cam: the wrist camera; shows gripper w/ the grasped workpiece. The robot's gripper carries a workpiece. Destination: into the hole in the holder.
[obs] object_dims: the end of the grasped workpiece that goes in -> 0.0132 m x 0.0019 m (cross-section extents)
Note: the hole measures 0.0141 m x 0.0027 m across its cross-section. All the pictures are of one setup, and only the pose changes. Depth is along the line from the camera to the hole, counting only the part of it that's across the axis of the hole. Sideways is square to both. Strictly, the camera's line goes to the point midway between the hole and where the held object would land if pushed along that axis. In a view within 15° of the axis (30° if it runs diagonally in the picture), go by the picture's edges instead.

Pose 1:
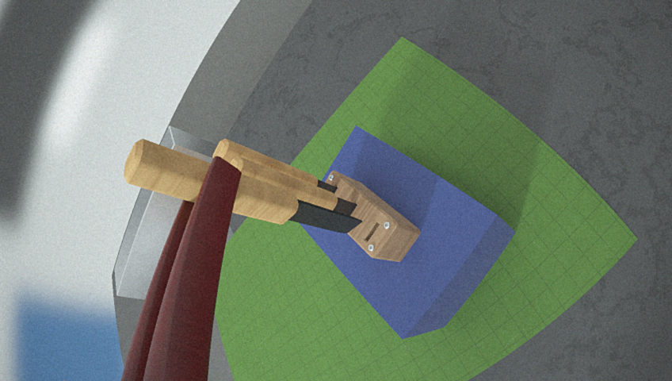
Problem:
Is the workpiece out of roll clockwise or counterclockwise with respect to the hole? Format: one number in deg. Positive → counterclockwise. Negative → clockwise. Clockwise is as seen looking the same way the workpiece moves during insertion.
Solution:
-21

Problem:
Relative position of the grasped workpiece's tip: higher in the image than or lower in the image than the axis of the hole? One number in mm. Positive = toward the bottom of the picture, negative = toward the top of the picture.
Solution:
0.2

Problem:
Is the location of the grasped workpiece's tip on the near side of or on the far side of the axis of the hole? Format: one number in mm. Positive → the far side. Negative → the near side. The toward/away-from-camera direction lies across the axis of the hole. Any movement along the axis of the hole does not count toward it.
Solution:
-4.4

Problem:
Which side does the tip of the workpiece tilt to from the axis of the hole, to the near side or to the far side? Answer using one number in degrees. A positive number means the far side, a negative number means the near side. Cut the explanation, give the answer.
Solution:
2

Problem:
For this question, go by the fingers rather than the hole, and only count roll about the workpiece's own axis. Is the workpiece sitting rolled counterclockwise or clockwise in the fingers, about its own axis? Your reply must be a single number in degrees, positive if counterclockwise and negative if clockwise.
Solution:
9
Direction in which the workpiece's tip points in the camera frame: [0.63, 0.26, 0.73]

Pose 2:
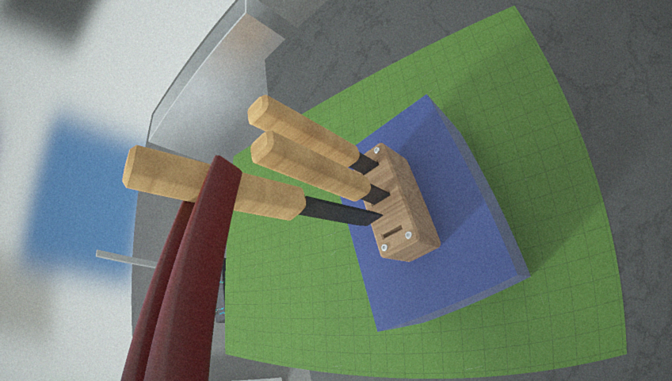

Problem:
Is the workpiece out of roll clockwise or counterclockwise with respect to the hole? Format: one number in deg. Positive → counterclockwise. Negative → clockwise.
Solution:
-1

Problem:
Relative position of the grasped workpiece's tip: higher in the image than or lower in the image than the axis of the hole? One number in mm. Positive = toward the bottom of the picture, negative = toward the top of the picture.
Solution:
-3.2

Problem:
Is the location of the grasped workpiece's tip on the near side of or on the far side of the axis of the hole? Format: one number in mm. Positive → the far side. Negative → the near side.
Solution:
-0.7

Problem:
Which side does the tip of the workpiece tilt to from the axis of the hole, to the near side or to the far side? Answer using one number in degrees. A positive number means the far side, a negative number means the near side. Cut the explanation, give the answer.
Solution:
-6

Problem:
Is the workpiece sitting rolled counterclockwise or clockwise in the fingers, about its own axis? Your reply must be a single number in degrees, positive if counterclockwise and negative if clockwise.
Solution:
0
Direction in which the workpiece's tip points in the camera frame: [0.75, 0.21, 0.63]

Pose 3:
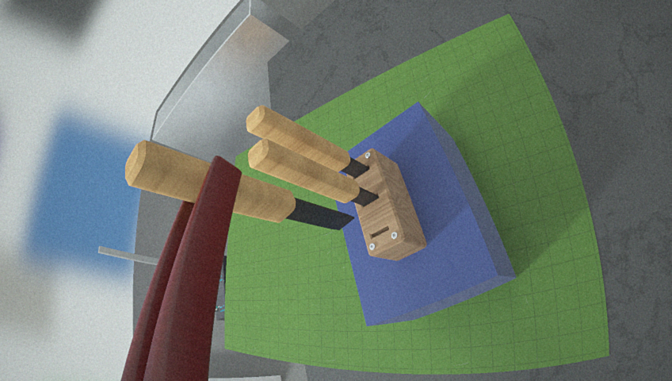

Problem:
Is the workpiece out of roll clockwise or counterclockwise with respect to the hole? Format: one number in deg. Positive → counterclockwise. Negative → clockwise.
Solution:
10

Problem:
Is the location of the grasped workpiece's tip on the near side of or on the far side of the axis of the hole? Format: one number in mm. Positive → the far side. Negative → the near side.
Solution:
4.6

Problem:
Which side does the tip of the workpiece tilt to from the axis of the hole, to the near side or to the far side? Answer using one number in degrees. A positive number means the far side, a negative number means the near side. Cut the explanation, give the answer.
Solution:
6

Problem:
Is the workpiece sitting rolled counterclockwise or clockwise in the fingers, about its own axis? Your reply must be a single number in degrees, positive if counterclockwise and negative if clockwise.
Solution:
10
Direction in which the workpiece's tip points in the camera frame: [0.58, 0.24, 0.77]

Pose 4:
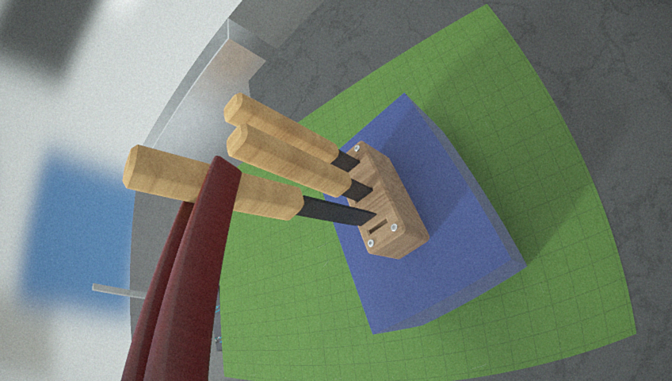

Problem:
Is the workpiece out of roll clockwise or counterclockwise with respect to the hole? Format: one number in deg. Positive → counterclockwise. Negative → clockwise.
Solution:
-3

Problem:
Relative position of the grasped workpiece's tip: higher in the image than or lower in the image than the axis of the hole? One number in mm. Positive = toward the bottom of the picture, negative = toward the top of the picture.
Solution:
-1.9

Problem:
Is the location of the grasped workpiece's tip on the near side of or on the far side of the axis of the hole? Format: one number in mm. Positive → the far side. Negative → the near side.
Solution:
-1.6

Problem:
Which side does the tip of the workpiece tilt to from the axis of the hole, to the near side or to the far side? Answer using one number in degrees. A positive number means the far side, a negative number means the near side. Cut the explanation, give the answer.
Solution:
-3

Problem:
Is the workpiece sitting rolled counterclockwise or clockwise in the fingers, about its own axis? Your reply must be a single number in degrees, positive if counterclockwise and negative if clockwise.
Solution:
4
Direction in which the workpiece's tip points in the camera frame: [0.71, 0.21, 0.67]

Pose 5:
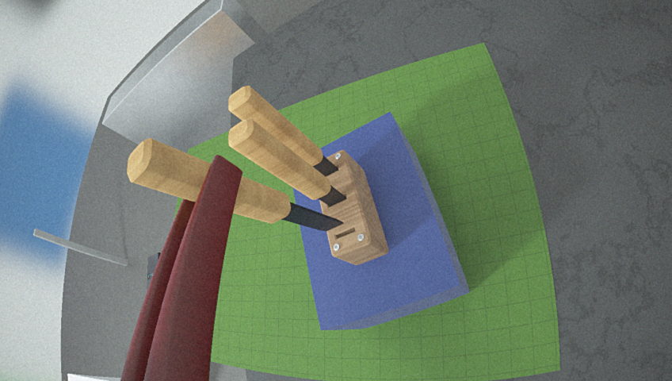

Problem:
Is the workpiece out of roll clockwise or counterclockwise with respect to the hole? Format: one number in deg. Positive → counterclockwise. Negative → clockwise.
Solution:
0

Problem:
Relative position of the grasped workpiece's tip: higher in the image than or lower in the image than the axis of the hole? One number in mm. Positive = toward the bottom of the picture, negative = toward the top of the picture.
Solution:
-0.2

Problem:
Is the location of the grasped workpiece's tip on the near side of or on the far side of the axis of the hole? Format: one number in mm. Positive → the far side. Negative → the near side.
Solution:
-0.1

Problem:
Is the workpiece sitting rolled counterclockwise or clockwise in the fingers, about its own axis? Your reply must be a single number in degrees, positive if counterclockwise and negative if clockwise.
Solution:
-1
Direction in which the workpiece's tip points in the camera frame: [0.51, 0.27, 0.82]

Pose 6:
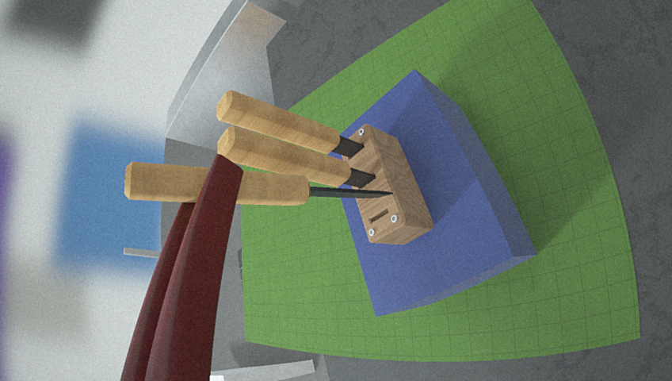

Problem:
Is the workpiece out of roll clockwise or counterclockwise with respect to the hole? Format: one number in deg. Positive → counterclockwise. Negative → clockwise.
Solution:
-21

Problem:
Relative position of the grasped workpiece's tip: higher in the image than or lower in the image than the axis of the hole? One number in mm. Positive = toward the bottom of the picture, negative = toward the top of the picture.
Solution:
-12.0

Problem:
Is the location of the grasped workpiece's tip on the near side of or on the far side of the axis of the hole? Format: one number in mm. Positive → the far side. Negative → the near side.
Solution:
-9.7

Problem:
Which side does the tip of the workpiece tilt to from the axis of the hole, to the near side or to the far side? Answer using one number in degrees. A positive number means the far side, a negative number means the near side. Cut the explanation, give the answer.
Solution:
-5

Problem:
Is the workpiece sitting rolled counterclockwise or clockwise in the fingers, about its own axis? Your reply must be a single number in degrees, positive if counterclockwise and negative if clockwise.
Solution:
-20
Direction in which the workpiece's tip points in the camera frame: [0.80, 0.06, 0.60]

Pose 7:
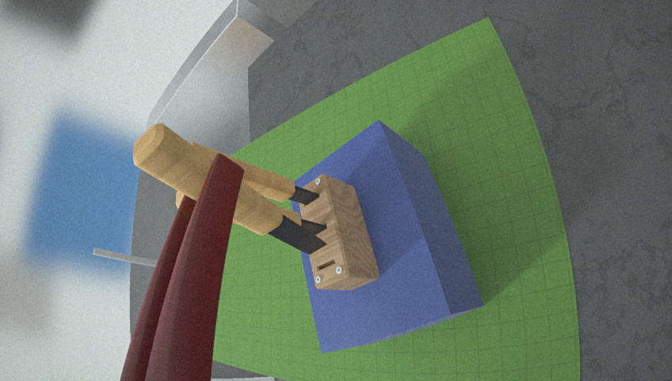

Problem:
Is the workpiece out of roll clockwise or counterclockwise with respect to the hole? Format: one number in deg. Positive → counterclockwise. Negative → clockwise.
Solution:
11

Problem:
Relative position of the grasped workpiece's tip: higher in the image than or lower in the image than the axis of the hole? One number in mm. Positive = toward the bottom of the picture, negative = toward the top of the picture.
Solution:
-8.9

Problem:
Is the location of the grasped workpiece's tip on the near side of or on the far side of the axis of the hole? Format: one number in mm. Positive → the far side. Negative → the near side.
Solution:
0.4

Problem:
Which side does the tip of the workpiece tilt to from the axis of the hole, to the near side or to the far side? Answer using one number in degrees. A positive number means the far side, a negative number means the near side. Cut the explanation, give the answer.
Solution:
16

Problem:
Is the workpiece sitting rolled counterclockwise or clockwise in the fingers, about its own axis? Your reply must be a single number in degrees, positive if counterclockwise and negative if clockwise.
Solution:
11
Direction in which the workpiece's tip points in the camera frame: [0.40, 0.42, 0.81]

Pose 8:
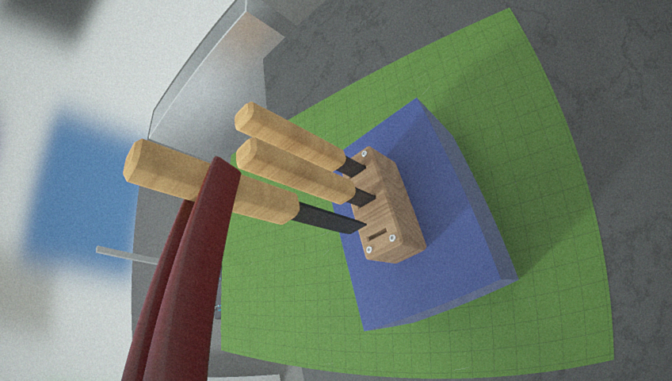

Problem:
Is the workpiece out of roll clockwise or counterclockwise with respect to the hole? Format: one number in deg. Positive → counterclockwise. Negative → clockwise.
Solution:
0

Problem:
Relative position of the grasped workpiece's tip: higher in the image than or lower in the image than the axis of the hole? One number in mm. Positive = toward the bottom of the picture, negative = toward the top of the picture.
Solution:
0.0

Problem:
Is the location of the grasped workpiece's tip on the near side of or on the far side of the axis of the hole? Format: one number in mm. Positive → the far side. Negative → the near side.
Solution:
0.0

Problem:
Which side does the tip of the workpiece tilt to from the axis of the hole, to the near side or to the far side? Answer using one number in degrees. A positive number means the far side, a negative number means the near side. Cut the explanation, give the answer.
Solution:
0

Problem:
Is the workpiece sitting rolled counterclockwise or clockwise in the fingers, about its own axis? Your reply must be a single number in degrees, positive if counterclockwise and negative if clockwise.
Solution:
0
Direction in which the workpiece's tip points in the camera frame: [0.66, 0.27, 0.70]
